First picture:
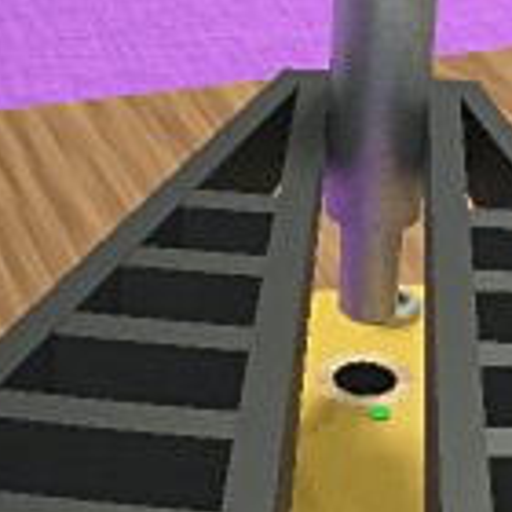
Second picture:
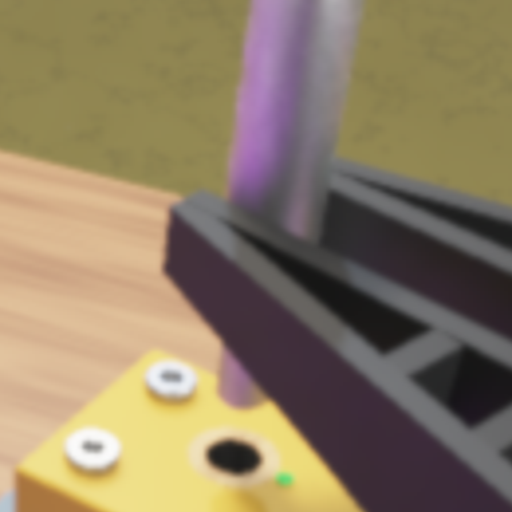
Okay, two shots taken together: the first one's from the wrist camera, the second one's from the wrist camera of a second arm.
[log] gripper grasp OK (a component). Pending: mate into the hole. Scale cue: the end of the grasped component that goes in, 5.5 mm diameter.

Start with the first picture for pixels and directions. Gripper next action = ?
It's lined up and straight, so push it straight in.
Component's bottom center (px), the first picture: (367, 314)
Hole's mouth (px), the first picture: (365, 379)
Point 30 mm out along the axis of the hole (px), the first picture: (381, 88)
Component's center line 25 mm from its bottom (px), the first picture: (381, 64)
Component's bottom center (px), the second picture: (241, 399)
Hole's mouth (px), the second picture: (233, 457)
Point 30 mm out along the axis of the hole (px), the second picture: (278, 188)
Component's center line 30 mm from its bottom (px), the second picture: (289, 111)
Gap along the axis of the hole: 7 mm
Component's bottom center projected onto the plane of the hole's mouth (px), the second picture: (232, 457)
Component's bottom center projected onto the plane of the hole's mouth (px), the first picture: (363, 378)
